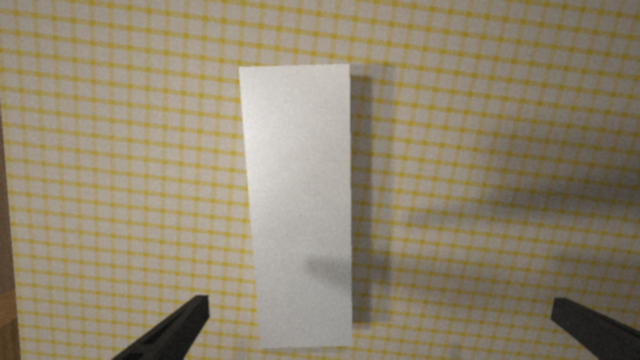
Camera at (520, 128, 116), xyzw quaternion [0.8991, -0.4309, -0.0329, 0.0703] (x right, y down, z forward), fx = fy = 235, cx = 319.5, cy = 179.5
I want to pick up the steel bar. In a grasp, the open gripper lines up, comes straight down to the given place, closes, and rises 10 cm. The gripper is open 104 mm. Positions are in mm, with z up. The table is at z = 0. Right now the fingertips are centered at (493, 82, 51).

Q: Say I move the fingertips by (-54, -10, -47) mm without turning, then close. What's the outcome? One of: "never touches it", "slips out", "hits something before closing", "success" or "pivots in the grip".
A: pivots in the grip

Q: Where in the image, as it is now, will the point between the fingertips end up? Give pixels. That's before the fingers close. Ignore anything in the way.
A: (304, 328)

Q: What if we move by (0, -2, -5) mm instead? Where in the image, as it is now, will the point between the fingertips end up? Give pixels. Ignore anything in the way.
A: (382, 300)

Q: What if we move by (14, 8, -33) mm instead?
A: (368, 221)

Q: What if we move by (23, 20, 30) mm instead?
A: (429, 262)

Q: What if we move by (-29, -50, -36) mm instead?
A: (399, 356)

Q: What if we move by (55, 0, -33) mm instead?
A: (447, 158)

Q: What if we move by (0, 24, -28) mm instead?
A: (319, 227)
